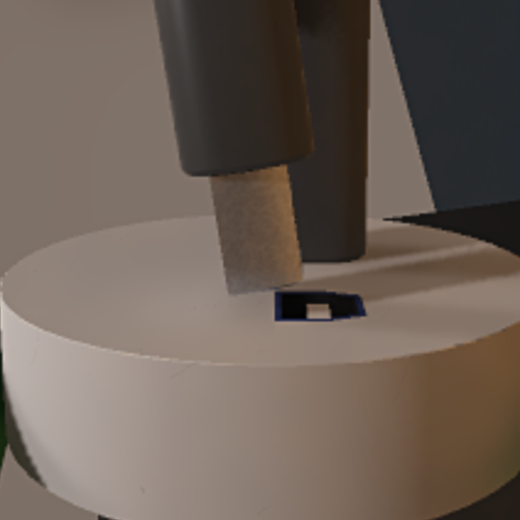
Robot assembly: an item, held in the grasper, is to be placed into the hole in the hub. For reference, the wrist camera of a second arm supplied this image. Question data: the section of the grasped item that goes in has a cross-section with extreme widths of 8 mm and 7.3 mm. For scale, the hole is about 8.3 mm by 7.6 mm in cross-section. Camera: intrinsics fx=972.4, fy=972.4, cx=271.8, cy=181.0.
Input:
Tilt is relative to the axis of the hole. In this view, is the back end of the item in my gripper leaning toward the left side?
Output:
Yes
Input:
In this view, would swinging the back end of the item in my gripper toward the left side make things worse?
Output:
Yes
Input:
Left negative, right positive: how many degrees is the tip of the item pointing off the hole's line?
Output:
8.4°
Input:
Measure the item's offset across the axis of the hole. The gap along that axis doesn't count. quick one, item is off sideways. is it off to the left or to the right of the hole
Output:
to the left
